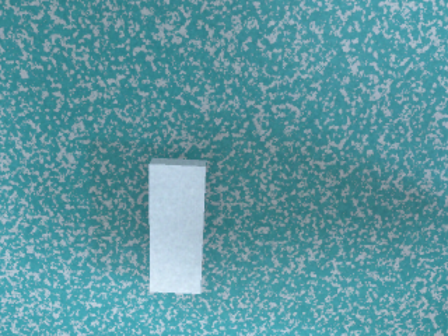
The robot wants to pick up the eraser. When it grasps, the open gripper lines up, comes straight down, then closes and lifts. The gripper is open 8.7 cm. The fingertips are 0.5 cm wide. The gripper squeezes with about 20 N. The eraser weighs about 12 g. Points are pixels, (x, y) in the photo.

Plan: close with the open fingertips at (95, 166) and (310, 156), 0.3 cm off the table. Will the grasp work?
No.
